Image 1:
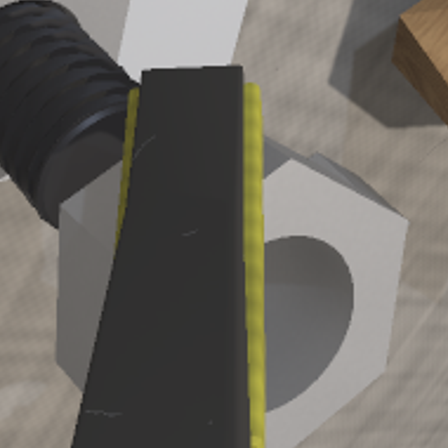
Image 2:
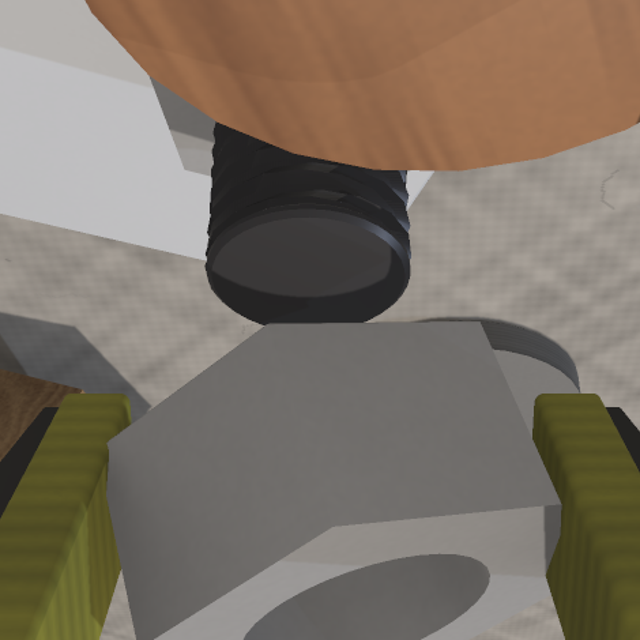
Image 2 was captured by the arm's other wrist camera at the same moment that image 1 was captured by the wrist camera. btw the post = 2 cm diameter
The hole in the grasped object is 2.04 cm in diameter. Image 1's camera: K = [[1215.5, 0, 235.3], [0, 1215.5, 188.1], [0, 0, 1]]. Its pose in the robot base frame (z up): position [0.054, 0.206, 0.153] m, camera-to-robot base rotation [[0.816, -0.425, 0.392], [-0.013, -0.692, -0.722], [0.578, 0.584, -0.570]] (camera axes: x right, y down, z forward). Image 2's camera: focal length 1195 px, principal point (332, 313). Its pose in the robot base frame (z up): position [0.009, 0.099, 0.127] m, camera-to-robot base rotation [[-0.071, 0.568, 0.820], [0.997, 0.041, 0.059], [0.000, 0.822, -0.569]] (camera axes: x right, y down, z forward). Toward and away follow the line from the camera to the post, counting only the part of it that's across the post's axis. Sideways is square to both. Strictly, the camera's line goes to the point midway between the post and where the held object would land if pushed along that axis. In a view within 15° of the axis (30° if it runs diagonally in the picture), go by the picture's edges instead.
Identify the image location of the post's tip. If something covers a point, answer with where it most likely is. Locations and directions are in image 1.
(111, 172)

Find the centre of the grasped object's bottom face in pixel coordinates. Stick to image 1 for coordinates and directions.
(188, 257)

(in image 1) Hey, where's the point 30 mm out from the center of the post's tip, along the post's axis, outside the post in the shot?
(259, 337)

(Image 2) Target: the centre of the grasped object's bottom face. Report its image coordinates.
(307, 434)

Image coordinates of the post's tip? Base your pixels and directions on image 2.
(308, 278)

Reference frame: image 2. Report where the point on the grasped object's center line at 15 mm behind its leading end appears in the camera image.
(359, 594)

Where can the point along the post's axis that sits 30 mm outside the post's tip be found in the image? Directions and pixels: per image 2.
(304, 582)

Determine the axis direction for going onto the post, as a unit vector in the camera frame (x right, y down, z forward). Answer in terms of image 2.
[0.00, -0.82, 0.57]

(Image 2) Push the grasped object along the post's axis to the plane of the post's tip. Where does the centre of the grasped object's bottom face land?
(309, 279)

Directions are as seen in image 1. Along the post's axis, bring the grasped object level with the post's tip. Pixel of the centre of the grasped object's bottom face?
(111, 171)

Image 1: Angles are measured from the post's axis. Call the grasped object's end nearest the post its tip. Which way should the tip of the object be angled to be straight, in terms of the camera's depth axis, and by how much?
Toward the camera, 16°

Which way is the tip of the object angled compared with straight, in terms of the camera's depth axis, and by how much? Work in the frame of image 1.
Away from the camera, 16°

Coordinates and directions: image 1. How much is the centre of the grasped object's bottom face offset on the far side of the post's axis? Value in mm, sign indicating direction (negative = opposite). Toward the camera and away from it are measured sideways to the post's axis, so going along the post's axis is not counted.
-0.1
